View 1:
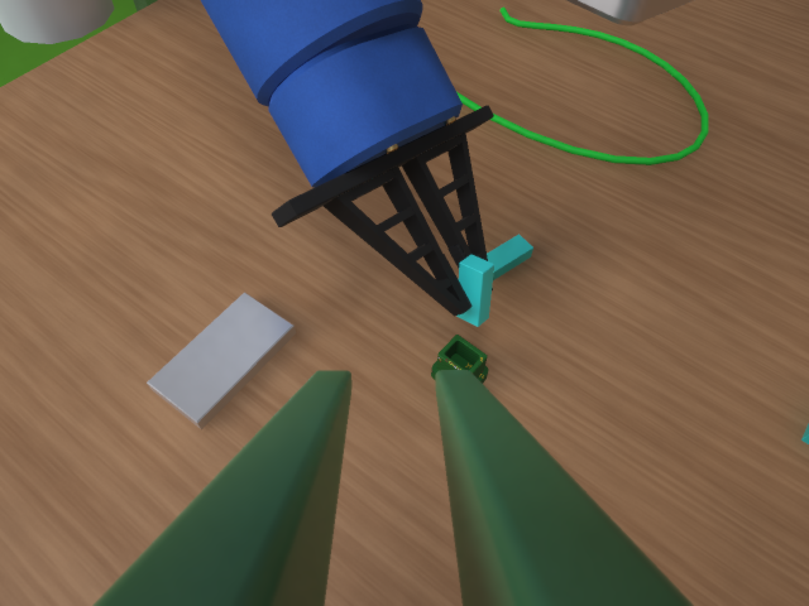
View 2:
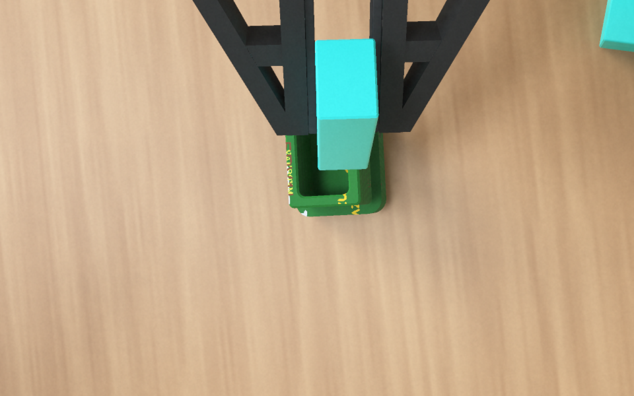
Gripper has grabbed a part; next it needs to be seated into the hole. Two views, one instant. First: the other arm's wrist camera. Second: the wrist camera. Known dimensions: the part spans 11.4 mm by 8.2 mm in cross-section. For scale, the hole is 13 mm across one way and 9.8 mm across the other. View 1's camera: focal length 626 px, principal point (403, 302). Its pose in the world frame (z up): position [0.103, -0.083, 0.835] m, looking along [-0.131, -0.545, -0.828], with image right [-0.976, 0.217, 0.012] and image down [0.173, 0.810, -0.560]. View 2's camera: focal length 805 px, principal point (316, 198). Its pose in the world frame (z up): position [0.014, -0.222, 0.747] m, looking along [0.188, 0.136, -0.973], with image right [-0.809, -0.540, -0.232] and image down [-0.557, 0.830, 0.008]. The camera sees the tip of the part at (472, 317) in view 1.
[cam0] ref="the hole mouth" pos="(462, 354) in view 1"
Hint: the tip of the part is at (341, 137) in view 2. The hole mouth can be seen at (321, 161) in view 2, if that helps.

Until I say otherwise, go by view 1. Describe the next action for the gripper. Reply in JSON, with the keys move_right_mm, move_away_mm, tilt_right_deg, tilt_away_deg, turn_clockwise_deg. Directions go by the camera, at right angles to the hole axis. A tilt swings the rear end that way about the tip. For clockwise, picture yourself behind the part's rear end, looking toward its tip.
{"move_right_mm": -1.1, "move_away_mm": -8.2, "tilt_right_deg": 5, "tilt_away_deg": -18, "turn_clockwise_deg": 0}
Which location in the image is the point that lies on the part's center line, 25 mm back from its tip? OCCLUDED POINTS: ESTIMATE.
(476, 267)
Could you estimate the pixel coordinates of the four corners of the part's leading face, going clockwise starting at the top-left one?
(455, 316), (467, 307), (489, 318), (477, 327)
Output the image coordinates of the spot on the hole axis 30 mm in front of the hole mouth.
(469, 317)
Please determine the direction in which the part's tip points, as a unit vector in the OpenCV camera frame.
[0.00, 0.79, 0.61]
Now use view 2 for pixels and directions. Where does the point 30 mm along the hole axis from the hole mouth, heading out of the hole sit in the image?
(278, 154)
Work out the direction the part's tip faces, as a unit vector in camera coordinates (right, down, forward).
[0.01, 0.22, 0.98]
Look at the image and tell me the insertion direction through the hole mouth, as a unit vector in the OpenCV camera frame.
[0.23, -0.01, 0.97]
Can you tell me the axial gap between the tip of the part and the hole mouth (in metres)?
0.018 m
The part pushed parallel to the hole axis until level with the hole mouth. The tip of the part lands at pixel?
(361, 143)
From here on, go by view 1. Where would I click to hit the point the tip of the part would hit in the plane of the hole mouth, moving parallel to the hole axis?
(468, 339)
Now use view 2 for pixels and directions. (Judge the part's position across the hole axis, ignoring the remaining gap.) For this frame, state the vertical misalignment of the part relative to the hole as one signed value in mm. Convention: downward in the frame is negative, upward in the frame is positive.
+3 mm
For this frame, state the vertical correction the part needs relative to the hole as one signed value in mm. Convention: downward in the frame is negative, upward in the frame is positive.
-3 mm
